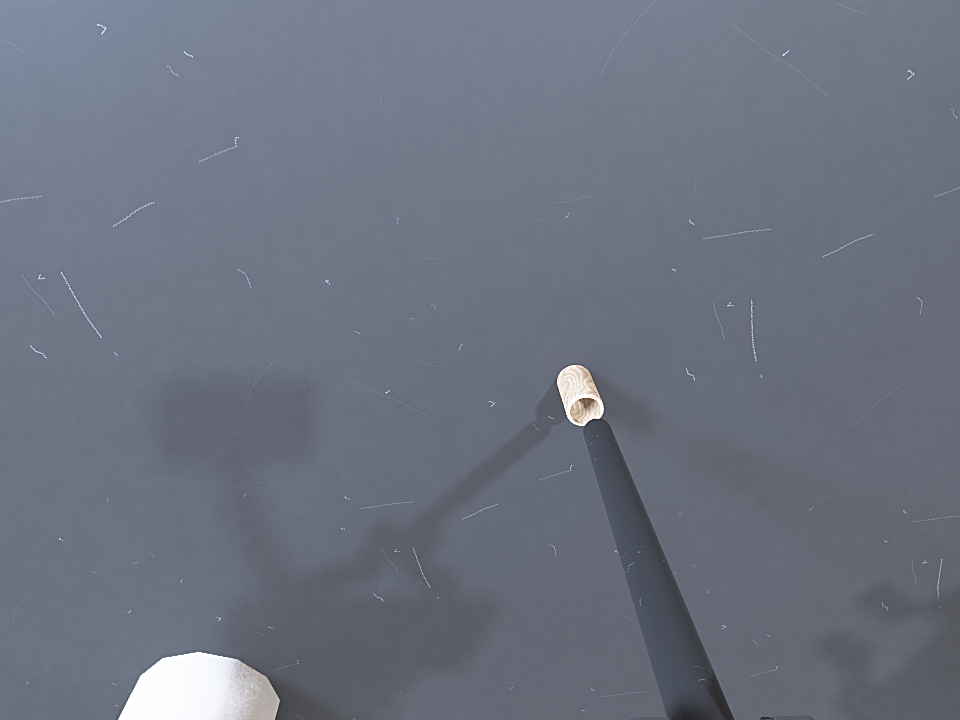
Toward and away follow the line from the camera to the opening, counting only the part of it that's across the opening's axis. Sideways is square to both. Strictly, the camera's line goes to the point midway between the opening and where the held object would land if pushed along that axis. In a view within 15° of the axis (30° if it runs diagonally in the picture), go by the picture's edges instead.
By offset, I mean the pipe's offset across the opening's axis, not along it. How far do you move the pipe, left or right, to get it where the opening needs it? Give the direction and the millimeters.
1 mm left
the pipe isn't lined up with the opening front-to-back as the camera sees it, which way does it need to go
back, away from the camera
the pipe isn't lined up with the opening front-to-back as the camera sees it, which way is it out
forward, toward the camera
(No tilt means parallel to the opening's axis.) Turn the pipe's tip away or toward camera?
toward
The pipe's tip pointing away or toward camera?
away
